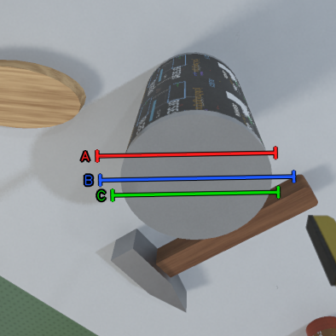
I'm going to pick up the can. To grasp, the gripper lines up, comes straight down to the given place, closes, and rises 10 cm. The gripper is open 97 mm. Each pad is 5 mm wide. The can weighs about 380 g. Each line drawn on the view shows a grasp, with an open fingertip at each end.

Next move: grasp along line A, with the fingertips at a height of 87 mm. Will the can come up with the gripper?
Yes.
